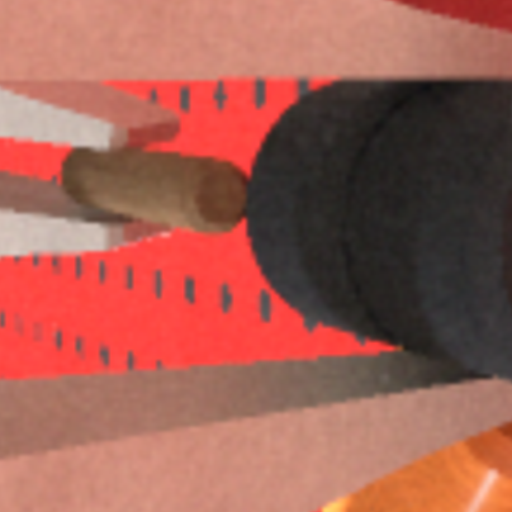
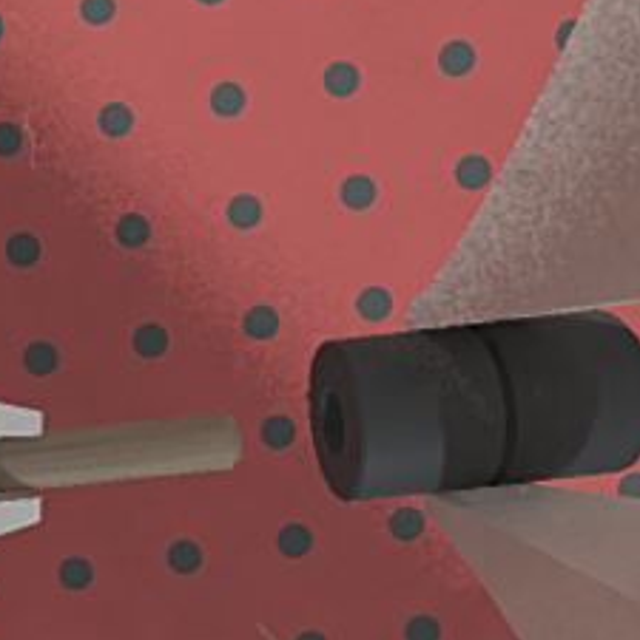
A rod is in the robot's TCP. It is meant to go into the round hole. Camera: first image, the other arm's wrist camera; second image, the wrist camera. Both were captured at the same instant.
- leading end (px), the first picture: [220, 197]
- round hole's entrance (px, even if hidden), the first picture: [358, 202]
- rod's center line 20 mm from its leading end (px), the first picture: [127, 180]
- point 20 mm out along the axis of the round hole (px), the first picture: [238, 185]
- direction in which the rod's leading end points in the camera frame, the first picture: [0.52, 0.01, -0.86]
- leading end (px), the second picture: [236, 438]
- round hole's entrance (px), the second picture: [332, 421]
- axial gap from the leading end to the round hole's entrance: 11.4 mm
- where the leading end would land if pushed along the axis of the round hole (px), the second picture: [349, 426]
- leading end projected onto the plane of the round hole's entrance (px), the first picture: [288, 209]
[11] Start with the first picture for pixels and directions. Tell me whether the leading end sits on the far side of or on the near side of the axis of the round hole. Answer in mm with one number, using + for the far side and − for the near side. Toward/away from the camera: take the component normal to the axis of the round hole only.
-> -5.2
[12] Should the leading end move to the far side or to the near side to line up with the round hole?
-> far side
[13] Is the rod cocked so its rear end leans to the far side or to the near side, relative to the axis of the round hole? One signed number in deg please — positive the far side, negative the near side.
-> 1
